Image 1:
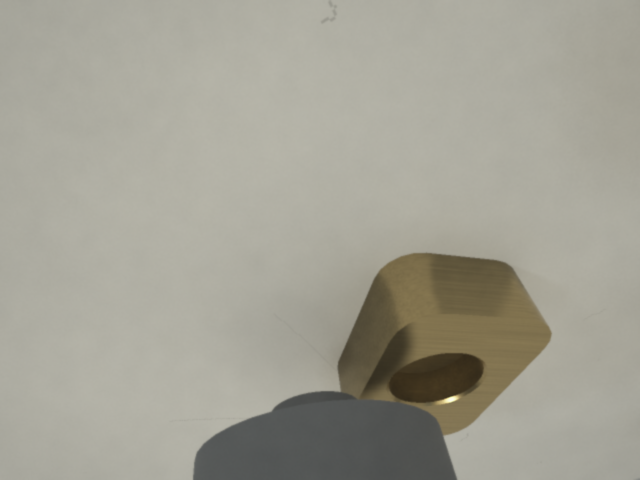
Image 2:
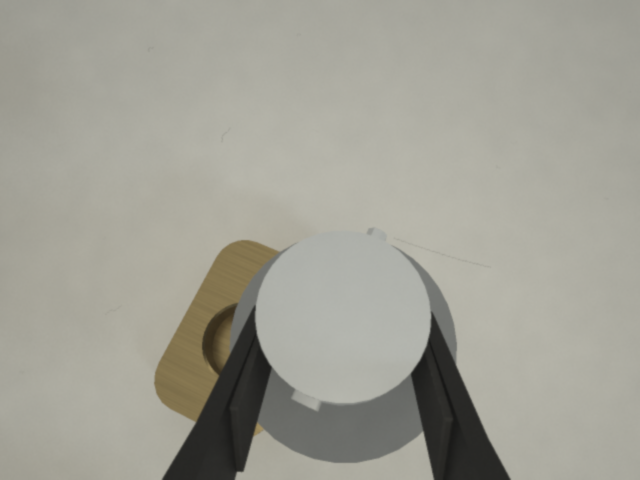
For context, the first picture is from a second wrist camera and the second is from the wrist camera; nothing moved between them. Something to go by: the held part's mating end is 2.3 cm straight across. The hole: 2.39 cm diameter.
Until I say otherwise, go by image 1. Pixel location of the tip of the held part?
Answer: [315, 411]
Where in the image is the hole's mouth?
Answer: [436, 381]
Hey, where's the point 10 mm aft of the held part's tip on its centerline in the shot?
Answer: [320, 455]
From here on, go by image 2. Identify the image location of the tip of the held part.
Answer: [341, 351]
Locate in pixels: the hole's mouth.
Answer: [242, 342]
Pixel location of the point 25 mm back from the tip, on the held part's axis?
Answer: [341, 335]
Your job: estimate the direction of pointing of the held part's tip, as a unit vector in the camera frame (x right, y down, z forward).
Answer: [0.05, 0.39, 0.92]
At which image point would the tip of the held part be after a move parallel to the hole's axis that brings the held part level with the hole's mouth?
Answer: [341, 352]
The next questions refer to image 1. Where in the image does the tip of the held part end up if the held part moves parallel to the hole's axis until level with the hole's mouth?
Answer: [314, 398]
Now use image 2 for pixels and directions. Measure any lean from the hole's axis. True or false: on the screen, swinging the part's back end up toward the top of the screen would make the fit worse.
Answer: True
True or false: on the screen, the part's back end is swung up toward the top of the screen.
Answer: True
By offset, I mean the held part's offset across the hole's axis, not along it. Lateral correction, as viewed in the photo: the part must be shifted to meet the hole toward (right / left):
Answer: Left
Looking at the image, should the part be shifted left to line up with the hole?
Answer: Yes
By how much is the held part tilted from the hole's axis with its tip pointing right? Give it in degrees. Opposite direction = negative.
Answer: 1
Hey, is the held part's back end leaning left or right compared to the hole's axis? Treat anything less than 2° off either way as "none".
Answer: none
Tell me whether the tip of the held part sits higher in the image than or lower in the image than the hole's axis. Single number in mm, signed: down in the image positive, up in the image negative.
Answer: 3.1
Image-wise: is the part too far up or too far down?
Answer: Too far down
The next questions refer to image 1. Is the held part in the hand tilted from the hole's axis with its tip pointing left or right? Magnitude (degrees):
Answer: 1° left
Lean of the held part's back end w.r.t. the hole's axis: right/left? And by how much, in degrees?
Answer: 1° right
